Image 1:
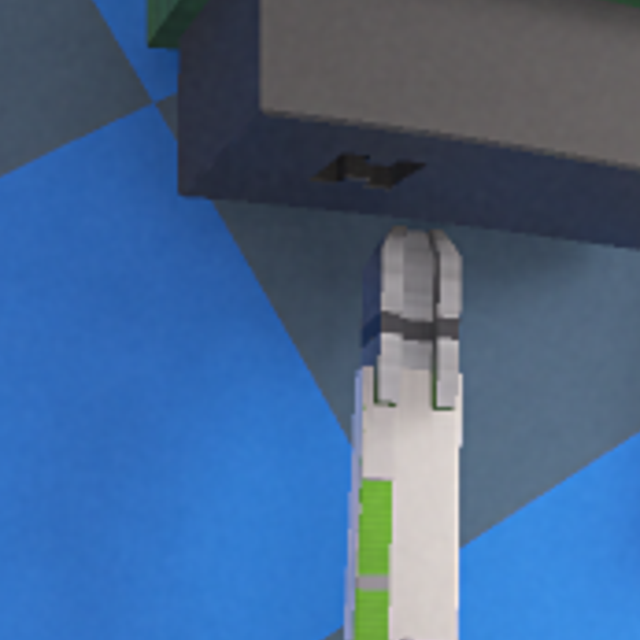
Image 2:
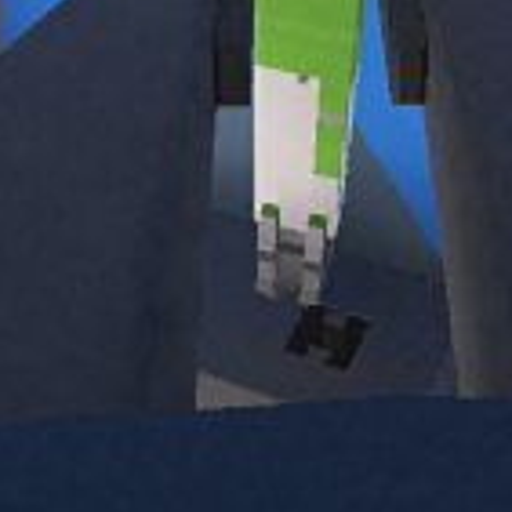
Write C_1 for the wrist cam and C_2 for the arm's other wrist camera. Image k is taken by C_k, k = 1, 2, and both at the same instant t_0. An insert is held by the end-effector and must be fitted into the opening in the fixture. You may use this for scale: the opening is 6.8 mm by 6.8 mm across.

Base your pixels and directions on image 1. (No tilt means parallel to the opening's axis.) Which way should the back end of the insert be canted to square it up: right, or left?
It should be canted right.
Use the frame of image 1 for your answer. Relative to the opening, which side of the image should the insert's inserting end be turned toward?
Left
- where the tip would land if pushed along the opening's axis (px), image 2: [294, 311]
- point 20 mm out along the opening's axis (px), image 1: [372, 426]
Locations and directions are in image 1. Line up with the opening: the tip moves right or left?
left
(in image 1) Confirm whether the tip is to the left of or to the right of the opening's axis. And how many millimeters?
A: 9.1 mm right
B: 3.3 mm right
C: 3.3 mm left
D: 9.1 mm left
B
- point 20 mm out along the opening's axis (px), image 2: [329, 208]
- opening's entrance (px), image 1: [367, 172]
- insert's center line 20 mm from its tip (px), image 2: [302, 157]
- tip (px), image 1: [411, 234]
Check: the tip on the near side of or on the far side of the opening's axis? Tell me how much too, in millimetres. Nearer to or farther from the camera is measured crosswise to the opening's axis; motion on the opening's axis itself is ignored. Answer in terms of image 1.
3.0 mm to the far side
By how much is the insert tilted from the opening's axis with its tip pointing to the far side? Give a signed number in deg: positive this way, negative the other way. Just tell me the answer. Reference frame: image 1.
1
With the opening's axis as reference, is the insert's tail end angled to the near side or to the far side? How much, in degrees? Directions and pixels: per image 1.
1° to the near side
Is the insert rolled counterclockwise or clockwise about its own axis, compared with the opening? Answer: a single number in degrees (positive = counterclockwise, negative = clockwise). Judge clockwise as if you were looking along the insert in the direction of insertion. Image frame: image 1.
9
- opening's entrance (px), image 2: [327, 334]
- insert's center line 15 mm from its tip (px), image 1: [406, 420]
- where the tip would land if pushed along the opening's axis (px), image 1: [410, 183]
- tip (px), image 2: [293, 286]
